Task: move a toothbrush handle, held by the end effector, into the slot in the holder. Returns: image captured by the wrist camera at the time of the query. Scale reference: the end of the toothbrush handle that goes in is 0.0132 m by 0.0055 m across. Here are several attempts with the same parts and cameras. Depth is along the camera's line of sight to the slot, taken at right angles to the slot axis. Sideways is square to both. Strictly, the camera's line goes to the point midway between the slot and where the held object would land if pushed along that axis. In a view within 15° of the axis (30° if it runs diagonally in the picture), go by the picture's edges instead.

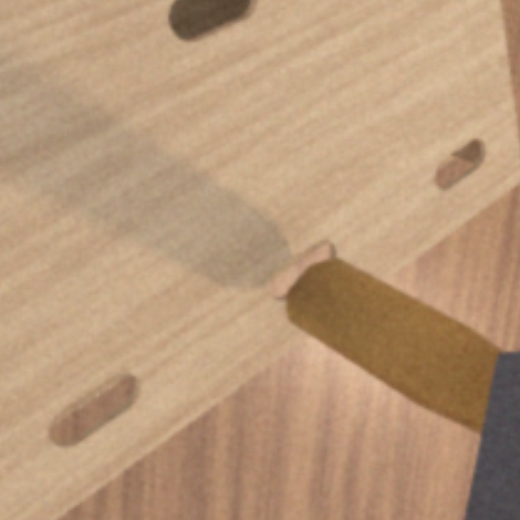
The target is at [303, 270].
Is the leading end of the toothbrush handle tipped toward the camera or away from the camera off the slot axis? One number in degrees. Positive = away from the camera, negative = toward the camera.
6.9

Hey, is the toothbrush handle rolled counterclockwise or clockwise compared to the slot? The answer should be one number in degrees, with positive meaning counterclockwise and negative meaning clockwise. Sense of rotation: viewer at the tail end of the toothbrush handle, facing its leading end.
20.8

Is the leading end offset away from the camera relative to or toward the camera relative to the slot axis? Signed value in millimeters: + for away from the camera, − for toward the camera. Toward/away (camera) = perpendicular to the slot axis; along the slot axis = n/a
-1.3

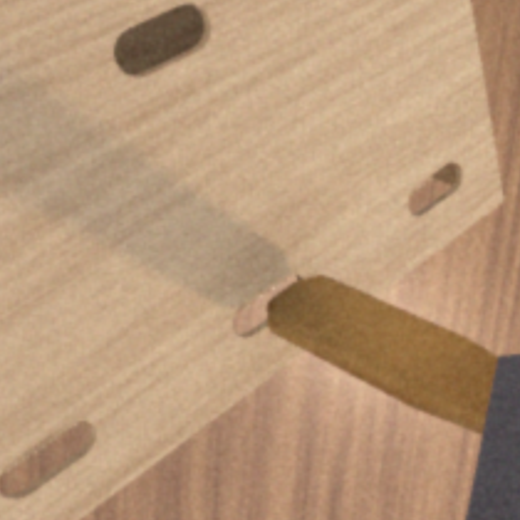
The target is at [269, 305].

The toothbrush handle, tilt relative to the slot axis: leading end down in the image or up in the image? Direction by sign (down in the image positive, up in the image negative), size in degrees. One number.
2.6

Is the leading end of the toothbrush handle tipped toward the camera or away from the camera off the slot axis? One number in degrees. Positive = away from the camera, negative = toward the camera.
5.1

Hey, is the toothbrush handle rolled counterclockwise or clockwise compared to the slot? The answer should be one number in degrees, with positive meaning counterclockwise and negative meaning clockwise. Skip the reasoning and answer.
1.9

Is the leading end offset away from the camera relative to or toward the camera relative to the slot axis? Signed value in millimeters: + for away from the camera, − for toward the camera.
1.2

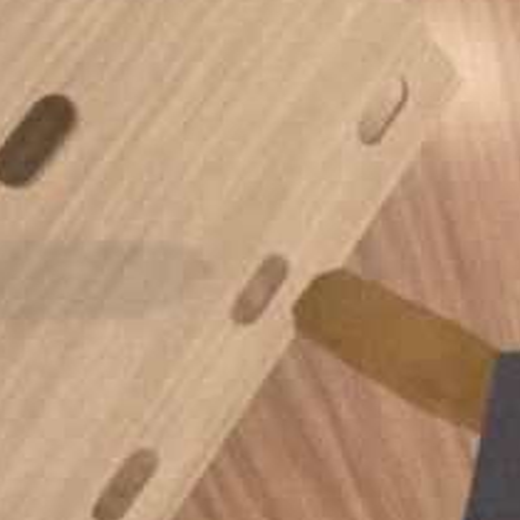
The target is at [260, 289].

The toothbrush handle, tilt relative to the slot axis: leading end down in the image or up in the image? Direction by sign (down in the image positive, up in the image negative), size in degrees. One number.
0.1

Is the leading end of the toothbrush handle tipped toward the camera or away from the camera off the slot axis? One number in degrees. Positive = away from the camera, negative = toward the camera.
9.2

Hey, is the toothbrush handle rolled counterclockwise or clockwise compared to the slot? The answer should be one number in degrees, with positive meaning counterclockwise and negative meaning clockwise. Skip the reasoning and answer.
-6.0

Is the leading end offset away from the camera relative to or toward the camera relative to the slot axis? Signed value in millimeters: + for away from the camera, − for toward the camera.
0.2

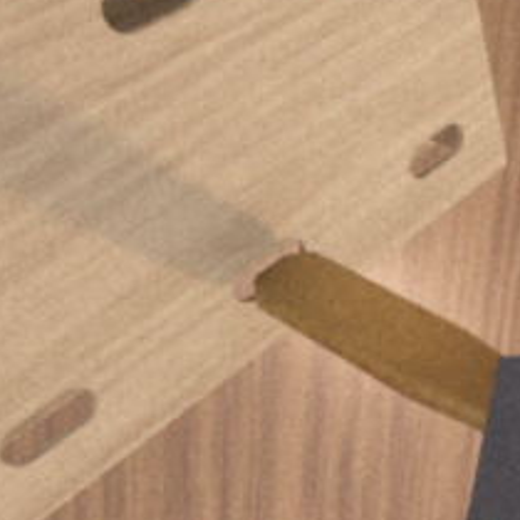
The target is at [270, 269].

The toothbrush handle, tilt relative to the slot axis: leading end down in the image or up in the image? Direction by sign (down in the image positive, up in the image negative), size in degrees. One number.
0.0

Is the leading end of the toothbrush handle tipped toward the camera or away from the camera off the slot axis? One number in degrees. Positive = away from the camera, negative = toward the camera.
0.0

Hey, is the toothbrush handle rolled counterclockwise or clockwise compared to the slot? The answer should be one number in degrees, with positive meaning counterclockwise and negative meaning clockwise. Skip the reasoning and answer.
0.0

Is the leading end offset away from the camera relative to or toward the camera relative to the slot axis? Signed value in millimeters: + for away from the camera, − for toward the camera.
0.0

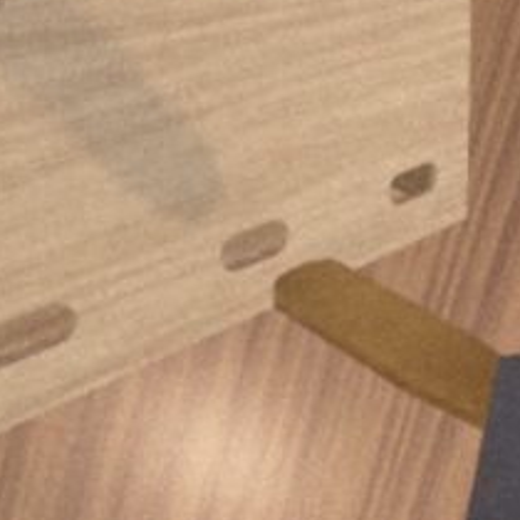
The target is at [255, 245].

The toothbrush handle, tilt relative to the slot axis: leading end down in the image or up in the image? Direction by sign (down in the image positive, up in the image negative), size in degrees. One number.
-3.5

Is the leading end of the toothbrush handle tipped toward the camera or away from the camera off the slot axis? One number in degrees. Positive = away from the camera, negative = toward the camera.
7.5

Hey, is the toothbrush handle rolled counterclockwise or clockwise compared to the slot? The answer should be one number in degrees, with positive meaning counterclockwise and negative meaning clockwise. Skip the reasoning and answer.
10.3

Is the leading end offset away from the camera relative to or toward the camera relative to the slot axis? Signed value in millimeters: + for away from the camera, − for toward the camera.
0.9

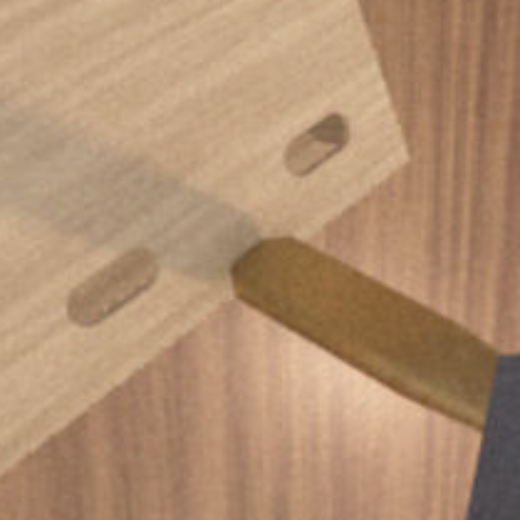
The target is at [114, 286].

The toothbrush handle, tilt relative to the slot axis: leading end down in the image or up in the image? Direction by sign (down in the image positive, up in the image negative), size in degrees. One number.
-6.0

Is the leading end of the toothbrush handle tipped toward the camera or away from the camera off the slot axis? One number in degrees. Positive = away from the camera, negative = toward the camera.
-8.4

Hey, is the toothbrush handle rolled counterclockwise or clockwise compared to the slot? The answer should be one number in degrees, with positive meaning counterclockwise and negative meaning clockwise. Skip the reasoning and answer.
4.6

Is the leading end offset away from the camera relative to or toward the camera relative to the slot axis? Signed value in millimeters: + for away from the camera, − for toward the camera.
18.3

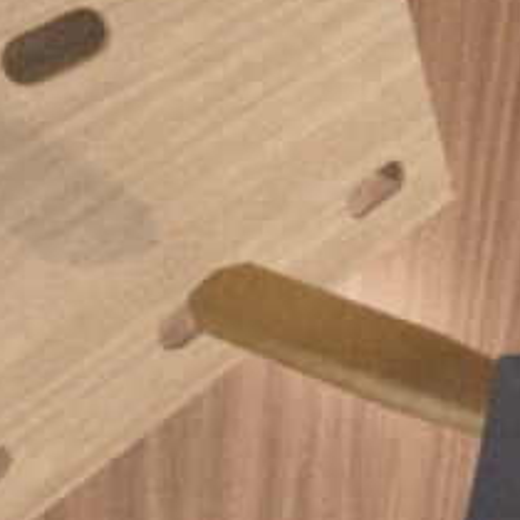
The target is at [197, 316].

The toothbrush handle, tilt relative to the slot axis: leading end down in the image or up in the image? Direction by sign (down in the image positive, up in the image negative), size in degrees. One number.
8.6

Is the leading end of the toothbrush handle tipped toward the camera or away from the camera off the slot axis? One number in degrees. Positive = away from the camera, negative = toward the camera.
-11.8

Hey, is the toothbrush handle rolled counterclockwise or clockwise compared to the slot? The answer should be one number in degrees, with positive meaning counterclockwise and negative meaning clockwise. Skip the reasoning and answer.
-0.3

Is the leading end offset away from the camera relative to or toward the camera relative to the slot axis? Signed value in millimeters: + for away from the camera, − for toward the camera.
-7.6

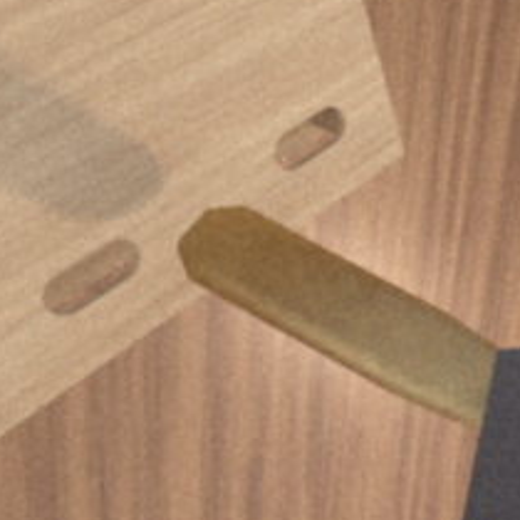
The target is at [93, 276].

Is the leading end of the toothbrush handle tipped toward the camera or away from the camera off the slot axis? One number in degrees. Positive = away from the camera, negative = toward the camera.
-20.9

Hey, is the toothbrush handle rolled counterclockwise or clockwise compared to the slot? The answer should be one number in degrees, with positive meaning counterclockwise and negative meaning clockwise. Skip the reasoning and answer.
11.2

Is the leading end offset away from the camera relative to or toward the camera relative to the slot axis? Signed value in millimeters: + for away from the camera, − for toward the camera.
5.1
